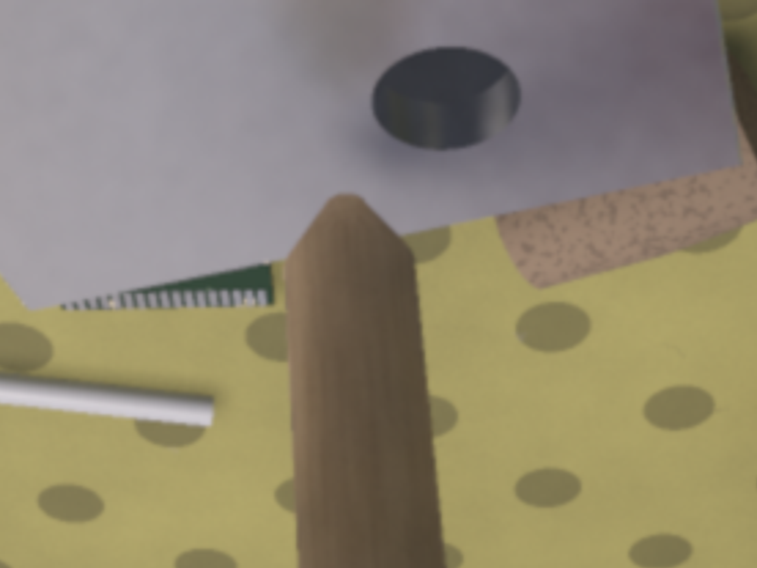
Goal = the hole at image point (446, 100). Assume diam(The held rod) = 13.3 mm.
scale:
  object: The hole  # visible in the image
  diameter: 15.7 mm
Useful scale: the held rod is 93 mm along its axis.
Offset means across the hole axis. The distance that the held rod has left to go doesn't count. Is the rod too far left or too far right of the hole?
left
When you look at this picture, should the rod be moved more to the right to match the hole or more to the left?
right
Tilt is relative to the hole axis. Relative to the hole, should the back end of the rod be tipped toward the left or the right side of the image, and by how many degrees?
Toward the left side, 2 degrees
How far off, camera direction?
5.3 mm too far from the camera.
